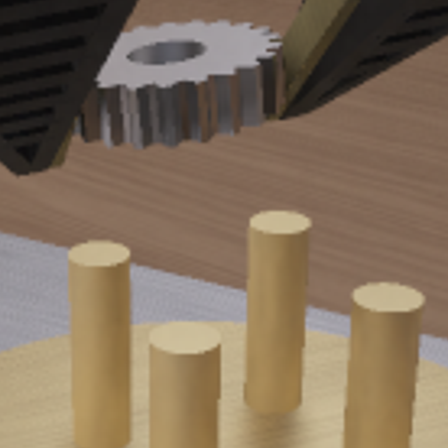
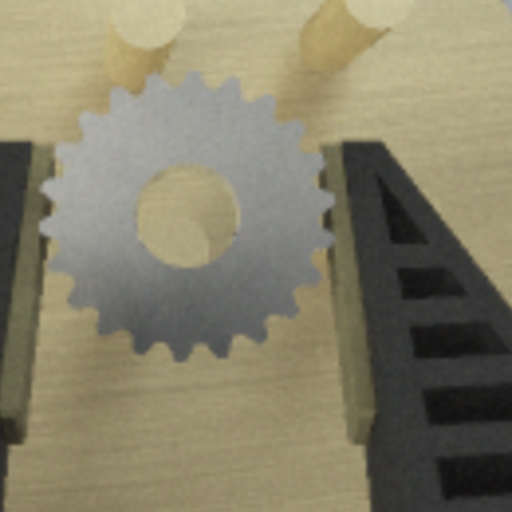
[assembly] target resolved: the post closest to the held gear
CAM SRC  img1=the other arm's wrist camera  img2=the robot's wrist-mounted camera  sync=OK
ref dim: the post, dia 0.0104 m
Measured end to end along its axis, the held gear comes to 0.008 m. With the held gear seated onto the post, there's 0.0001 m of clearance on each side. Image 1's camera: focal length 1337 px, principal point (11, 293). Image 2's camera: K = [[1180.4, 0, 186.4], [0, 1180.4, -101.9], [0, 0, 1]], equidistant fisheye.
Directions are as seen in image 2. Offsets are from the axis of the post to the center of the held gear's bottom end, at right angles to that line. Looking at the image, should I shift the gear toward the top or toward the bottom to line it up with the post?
Shift it toward the bottom of the image.
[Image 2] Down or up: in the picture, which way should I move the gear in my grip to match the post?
down
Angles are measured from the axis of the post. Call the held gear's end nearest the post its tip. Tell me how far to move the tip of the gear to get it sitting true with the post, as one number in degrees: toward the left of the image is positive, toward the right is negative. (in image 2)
6°
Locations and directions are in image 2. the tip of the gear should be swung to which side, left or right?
left
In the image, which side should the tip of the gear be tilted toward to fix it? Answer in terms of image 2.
Left
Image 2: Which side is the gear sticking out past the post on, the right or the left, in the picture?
left
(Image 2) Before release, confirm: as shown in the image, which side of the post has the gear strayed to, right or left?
Left
